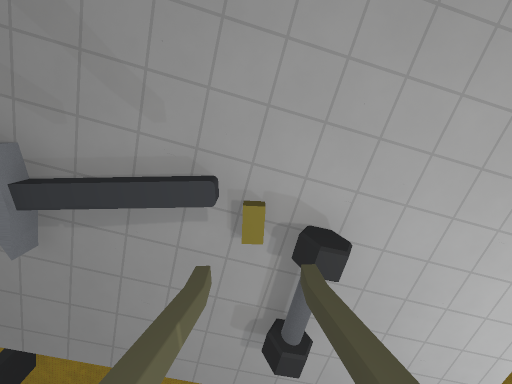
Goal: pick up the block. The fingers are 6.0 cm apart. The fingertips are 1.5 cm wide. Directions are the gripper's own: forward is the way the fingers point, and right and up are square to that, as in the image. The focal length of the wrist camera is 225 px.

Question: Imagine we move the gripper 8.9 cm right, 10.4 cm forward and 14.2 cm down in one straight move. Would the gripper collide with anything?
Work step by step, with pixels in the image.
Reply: Path of the gripper's tip: (255, 274) to (324, 313)
Height above the table: 10.2 cm to -0.2 cm
After 14.8 cm, a finger hits the dumbbell at (288, 313).
Answer: Yes

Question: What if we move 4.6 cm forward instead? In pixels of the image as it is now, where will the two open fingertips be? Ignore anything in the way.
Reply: (220, 240) and (290, 239)

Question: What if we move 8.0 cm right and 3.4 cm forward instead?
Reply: (316, 246) and (390, 245)
